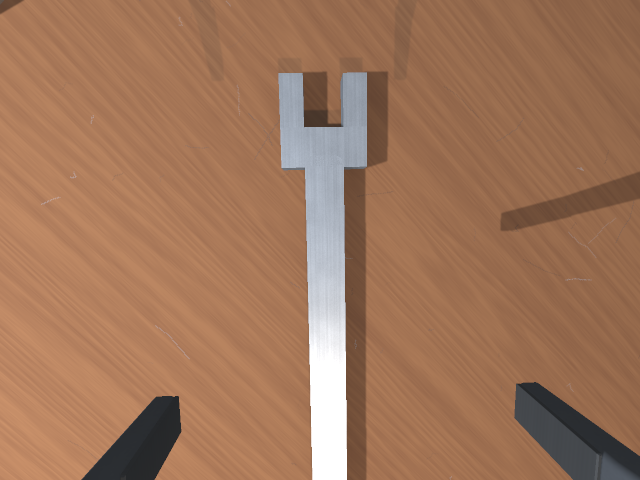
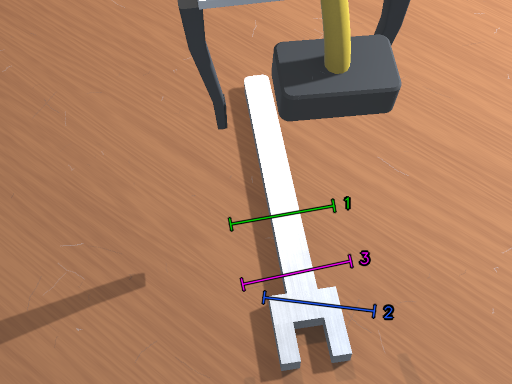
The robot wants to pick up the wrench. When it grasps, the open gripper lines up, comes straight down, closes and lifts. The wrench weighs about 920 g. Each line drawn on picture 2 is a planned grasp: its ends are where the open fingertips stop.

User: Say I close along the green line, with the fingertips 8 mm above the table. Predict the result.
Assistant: It's held firmly, and lifts cleanly.

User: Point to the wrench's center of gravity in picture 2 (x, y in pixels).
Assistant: (284, 215)
